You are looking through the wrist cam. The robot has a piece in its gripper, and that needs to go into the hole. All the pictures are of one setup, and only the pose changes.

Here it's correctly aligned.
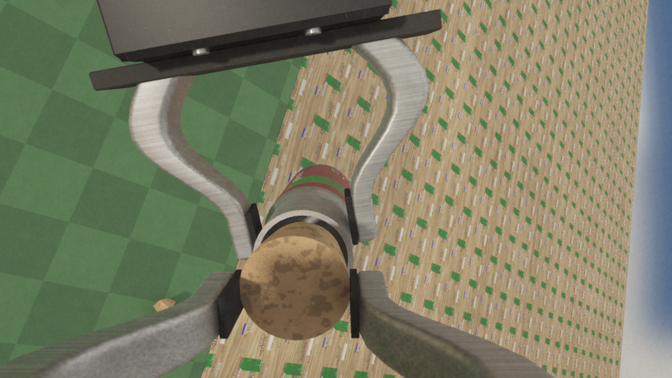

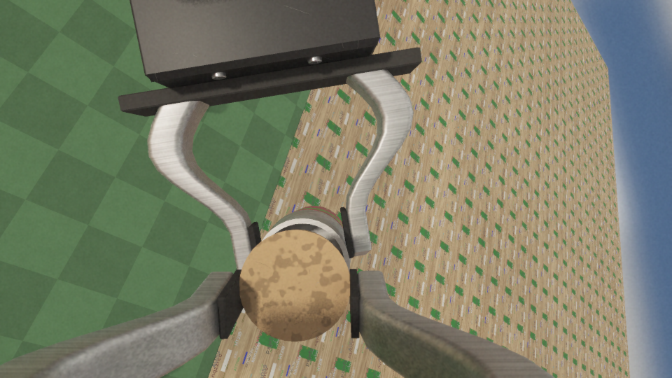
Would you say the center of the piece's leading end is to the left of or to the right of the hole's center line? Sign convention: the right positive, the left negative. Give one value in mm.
0.0
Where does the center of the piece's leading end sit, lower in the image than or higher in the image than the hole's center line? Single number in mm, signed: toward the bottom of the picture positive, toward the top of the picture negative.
0.0
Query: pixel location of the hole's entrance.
(302, 266)
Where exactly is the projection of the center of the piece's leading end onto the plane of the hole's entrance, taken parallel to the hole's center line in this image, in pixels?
(302, 266)
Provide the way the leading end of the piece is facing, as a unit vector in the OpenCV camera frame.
[-0.03, 0.01, 1.00]

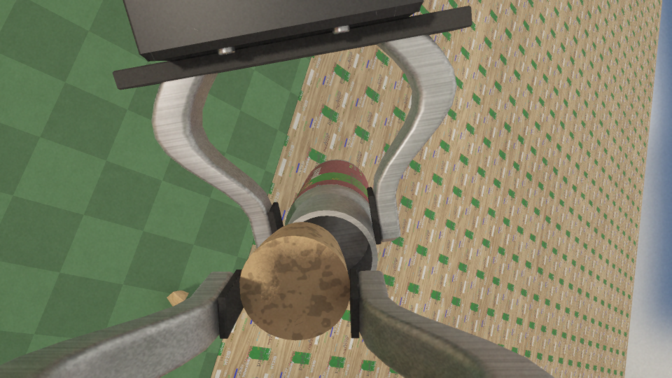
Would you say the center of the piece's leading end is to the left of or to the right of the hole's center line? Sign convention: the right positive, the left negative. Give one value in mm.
-8.1
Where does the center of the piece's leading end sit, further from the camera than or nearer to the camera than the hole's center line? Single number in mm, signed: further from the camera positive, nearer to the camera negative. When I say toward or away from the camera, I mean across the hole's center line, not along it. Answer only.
+2.0
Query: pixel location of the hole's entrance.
(327, 259)
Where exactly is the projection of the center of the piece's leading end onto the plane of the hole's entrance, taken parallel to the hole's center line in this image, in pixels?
(302, 259)
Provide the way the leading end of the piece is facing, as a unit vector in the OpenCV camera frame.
[0.01, -0.19, 0.98]

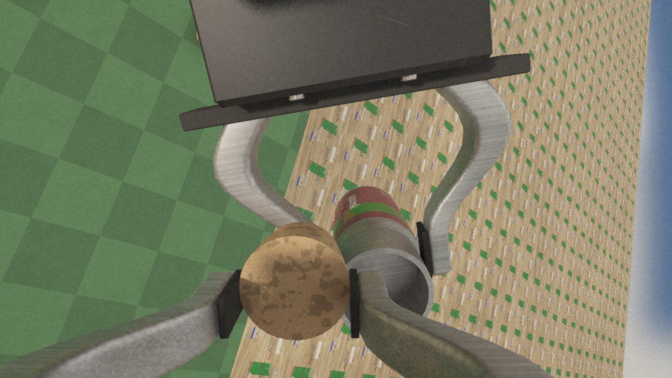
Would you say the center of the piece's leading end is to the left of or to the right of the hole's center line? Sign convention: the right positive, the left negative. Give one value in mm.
-28.8
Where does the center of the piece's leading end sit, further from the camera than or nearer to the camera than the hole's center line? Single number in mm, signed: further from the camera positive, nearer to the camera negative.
-13.2
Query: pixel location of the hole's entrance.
(384, 295)
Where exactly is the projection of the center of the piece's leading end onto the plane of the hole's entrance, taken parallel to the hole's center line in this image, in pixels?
(301, 259)
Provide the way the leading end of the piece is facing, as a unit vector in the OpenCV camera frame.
[-0.01, -0.19, 0.98]

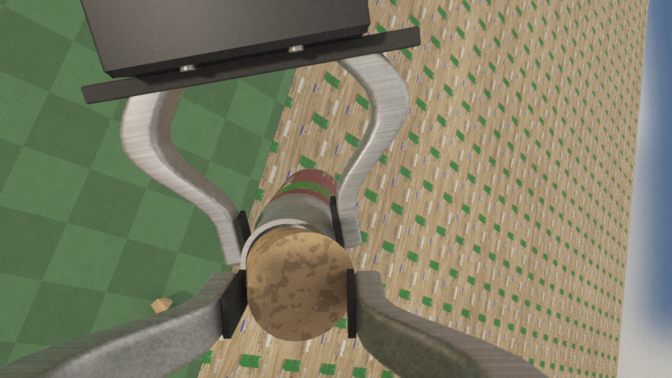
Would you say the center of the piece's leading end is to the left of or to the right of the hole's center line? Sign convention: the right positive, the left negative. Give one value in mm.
-0.8
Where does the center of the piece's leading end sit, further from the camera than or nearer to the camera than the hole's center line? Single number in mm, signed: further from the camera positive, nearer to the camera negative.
-2.4
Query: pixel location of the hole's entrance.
(288, 265)
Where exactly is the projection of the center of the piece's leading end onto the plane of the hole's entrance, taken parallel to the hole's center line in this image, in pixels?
(288, 258)
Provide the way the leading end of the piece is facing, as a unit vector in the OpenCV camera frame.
[-0.33, -0.08, 0.94]

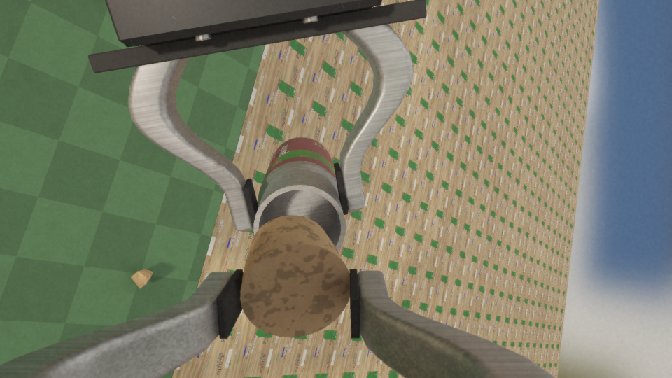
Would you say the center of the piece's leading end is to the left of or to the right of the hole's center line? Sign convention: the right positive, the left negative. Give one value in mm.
-3.2
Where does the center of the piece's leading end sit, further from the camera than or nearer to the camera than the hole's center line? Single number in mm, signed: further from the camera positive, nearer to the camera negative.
+1.5
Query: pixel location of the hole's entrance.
(300, 229)
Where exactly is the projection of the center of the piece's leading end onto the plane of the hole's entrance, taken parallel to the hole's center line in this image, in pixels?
(291, 232)
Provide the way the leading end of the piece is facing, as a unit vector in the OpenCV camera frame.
[-0.20, -0.37, 0.91]
